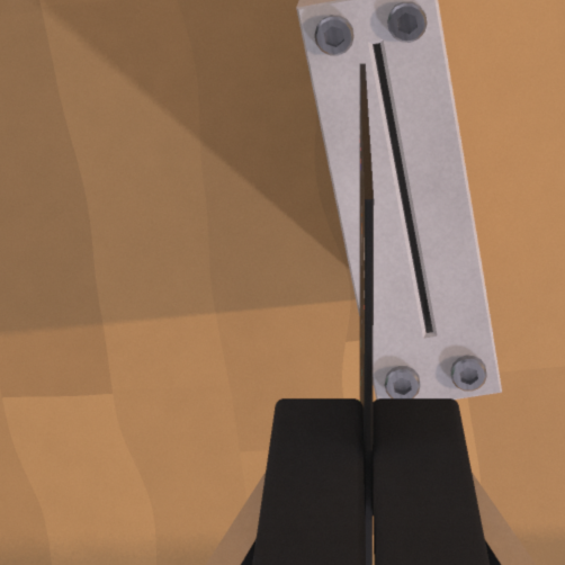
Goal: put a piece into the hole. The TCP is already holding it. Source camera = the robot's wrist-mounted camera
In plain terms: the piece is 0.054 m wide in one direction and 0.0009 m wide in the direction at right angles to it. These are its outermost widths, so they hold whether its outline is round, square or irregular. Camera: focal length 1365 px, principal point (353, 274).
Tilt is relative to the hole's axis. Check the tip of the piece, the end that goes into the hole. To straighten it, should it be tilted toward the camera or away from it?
Toward the camera
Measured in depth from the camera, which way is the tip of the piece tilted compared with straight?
Away from the camera
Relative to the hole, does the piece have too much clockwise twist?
Yes.
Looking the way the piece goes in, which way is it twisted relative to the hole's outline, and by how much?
Clockwise, 11°
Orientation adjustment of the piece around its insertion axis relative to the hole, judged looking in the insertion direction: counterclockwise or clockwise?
counterclockwise
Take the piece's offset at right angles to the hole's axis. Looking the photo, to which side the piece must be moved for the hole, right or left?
Right
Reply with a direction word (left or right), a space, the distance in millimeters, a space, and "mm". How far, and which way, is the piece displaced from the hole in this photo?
left 6.9 mm
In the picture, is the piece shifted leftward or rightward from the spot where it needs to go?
It's shifted leftward.
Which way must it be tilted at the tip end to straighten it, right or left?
right
